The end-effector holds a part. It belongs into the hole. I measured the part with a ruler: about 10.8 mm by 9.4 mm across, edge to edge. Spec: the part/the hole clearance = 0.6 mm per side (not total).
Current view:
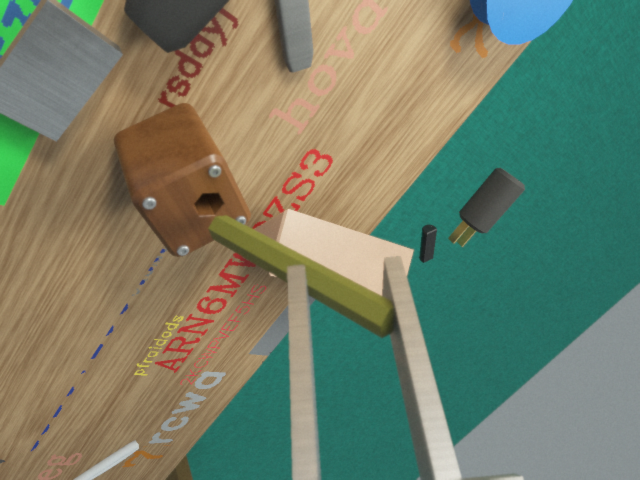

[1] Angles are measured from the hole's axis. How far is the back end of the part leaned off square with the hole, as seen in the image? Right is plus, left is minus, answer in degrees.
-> 23°
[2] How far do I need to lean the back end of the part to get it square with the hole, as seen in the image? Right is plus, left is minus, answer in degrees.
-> -23°
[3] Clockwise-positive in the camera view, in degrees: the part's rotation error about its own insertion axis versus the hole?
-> 8°
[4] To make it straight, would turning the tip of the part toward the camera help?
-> Yes
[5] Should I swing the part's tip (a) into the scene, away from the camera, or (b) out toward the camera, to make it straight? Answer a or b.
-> b
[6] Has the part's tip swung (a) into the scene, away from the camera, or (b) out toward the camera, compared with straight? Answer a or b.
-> a
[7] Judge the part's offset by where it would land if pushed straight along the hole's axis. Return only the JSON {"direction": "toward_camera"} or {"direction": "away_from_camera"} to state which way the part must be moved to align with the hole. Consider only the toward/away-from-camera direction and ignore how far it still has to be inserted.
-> {"direction": "toward_camera"}
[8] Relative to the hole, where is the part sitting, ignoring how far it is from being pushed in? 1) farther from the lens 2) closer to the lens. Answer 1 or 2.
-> 1
